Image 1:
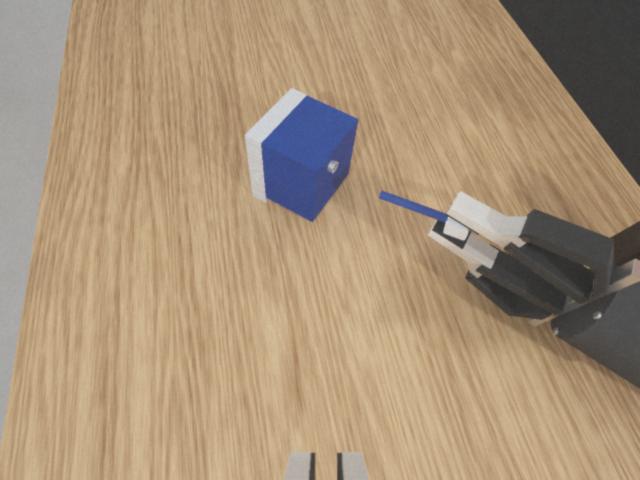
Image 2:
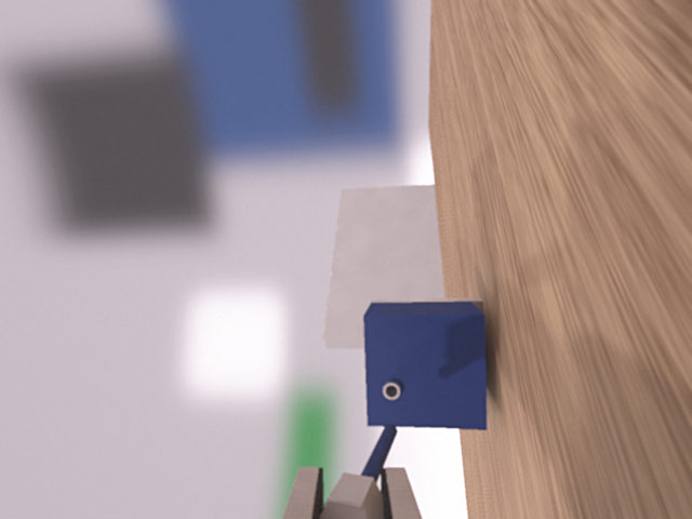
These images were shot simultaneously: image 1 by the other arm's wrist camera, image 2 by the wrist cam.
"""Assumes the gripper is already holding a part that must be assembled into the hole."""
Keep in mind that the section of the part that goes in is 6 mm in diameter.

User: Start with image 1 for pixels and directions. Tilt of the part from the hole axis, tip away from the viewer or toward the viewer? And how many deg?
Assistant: Away, 7°
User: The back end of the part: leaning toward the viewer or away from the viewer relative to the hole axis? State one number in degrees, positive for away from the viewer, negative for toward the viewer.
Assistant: -7
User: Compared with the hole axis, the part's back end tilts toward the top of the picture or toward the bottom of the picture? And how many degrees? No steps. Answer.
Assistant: Up, 6°
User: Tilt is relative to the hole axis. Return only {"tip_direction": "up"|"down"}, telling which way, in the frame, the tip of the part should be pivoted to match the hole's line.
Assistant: {"tip_direction": "up"}
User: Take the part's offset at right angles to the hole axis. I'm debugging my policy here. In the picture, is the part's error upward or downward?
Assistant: Downward
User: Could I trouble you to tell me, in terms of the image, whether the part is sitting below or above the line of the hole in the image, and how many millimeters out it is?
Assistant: Below, 3 mm
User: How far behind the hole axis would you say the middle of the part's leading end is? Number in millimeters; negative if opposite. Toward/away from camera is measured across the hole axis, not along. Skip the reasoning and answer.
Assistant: -1
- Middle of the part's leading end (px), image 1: x=380, y=194
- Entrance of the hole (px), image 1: x=335, y=167
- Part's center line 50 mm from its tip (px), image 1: x=449, y=219
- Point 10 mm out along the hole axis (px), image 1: x=347, y=173
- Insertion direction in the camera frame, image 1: [-0.86, -0.47, 0.22]
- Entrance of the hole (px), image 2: x=391, y=391
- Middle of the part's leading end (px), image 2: x=390, y=430
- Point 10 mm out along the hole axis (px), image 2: x=390, y=398
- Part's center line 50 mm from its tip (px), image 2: x=358, y=501
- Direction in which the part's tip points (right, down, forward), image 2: [0.31, -0.04, 0.95]
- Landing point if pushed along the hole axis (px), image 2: x=393, y=396
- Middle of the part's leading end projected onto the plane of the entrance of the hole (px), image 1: x=333, y=170
